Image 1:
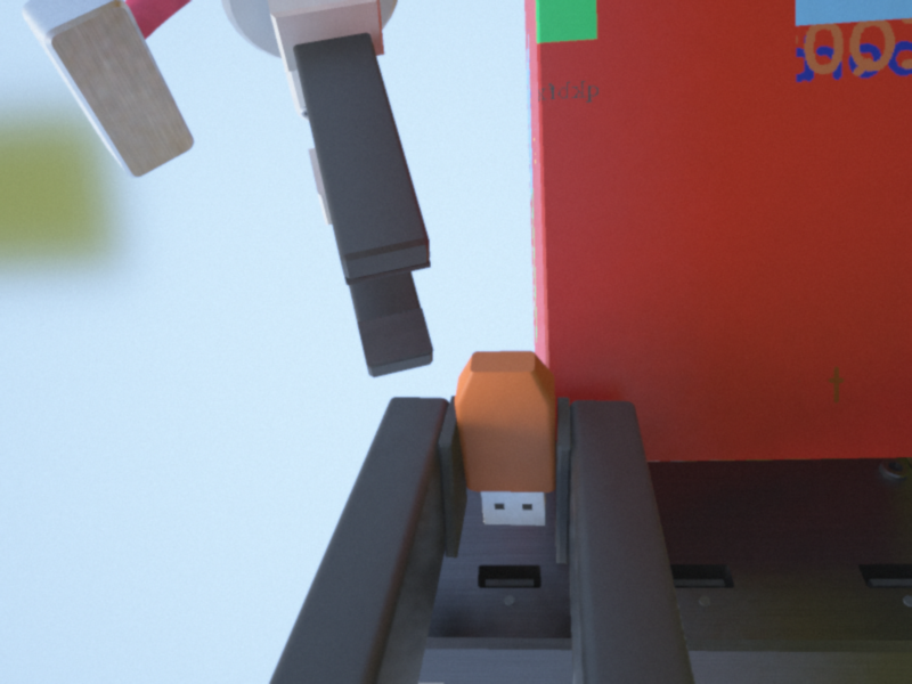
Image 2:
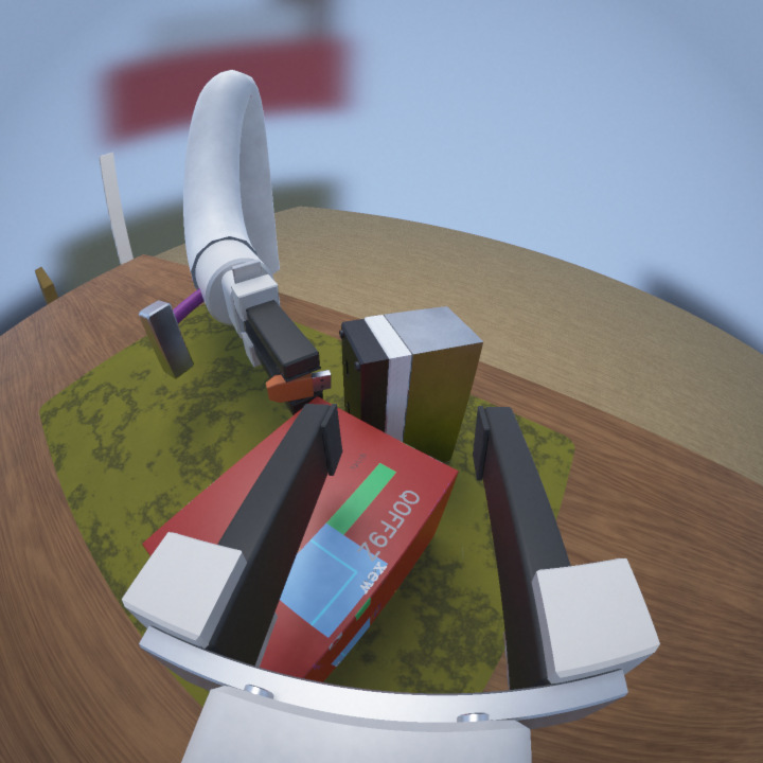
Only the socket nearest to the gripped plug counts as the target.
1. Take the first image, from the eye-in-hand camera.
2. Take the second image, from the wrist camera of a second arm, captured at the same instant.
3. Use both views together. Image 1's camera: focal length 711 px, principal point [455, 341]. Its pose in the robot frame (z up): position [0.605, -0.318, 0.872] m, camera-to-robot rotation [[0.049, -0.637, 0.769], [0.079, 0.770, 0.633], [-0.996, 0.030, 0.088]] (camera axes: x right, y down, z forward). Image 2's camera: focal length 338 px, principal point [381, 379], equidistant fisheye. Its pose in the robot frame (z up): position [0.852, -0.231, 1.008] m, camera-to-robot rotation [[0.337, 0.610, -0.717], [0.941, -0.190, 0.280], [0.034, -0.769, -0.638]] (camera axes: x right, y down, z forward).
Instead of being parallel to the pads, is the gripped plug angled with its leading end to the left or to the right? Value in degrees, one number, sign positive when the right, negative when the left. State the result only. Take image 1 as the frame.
2

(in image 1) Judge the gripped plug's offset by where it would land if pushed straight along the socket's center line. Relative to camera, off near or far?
Far

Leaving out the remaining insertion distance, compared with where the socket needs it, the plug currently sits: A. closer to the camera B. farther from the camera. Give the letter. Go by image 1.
B

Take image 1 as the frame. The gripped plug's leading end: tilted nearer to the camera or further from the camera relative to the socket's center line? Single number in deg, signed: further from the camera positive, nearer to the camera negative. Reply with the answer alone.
-1

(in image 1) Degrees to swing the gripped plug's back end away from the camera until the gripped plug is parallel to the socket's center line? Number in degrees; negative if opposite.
-1

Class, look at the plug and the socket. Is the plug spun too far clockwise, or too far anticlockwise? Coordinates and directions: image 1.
clockwise

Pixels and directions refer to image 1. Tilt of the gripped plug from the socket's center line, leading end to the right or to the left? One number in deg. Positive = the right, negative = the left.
1
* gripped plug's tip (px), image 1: [515, 516]
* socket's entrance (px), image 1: [509, 576]
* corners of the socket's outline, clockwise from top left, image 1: [478, 565], [540, 564], [541, 588], [477, 588]
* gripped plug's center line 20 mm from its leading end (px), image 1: [509, 445]
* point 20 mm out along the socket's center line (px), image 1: [505, 515]
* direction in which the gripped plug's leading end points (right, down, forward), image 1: [0.10, 0.78, 0.61]
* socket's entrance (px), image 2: [347, 368]
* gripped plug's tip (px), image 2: [330, 379]
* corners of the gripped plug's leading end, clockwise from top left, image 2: [329, 369], [331, 374], [331, 388], [329, 383]
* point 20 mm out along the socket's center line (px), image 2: [316, 374]
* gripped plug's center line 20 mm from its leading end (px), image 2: [299, 385]
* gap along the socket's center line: 12.5 mm
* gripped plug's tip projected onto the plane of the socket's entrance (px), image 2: [349, 375]
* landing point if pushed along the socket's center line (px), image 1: [517, 553]

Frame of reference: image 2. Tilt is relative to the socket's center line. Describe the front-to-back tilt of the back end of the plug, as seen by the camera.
Leaning toward the camera

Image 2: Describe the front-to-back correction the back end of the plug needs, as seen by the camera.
Leaning away from the camera

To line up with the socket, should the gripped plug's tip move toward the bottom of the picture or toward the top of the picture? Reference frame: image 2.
up

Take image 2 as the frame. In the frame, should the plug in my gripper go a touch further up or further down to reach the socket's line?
up
